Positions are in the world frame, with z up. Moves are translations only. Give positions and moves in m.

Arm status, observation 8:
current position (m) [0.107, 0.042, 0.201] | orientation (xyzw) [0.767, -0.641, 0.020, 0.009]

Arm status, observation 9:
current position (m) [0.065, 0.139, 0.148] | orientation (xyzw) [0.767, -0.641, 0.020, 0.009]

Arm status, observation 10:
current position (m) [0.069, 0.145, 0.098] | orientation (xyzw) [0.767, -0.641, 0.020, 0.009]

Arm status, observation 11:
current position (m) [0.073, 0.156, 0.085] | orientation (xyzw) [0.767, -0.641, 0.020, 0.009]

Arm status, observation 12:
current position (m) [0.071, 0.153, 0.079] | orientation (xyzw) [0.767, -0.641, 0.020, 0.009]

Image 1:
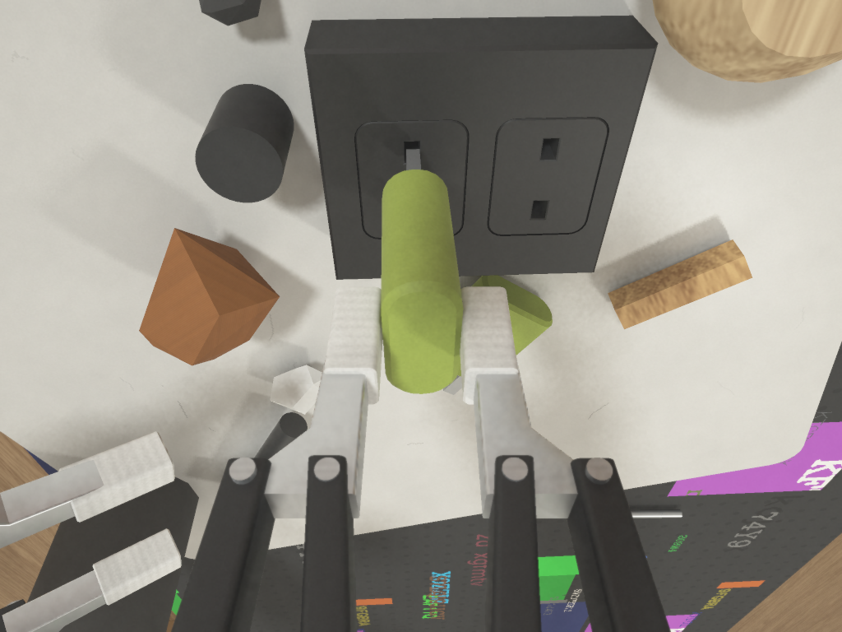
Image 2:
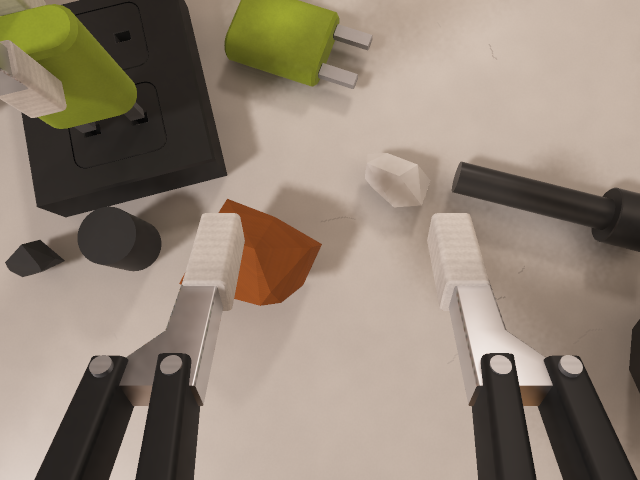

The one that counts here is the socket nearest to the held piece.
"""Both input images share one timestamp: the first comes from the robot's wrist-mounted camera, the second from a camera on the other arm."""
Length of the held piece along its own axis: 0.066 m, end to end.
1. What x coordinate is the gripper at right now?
0.071 m
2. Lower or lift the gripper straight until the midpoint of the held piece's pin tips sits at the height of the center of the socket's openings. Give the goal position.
[0.071, 0.153, 0.076]
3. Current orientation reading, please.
[0.767, -0.641, 0.020, 0.009]
